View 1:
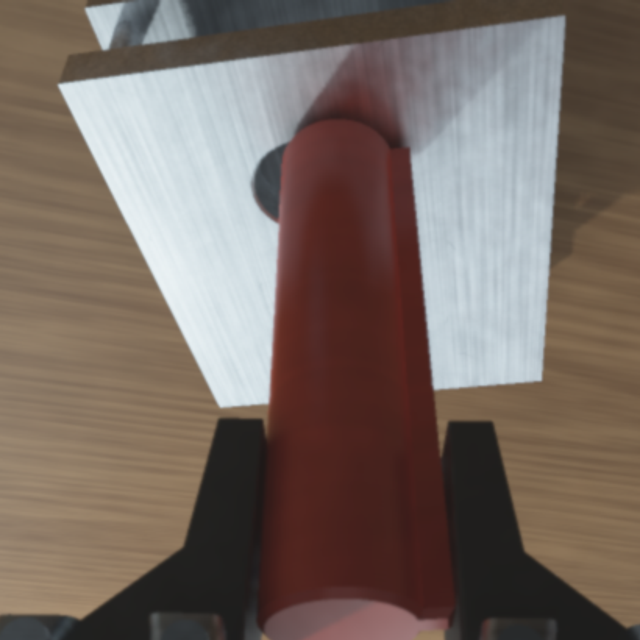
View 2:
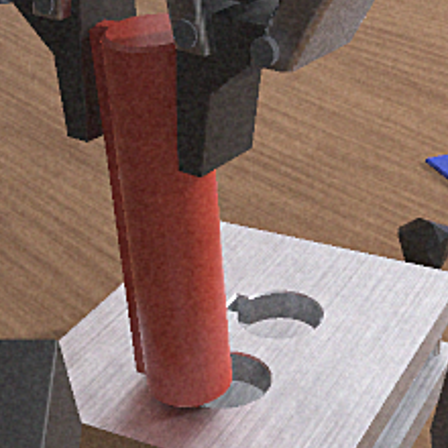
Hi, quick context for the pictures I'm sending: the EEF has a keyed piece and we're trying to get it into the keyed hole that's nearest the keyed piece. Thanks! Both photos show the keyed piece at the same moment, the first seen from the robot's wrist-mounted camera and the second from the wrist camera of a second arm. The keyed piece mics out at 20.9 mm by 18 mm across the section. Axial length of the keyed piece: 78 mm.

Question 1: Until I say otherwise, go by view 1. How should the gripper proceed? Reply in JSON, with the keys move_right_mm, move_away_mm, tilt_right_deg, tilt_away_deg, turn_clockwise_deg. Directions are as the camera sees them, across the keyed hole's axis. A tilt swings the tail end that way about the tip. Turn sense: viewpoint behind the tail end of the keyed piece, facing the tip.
{"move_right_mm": -4.1, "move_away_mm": 6.3, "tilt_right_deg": -1, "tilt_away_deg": 2, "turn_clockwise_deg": -2}

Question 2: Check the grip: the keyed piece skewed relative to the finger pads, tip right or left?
left
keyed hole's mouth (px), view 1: (312, 188)
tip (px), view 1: (337, 163)
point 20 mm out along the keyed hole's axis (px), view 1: (308, 276)
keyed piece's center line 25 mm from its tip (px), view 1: (338, 272)
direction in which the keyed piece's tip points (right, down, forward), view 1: [-0.02, -0.79, 0.62]
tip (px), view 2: (189, 382)
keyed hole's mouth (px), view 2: (223, 378)
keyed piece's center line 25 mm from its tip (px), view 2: (179, 283)
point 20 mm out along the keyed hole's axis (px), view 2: (220, 299)
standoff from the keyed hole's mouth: 0.8 mm
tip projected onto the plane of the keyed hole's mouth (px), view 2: (190, 386)
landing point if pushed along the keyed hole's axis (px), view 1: (337, 160)
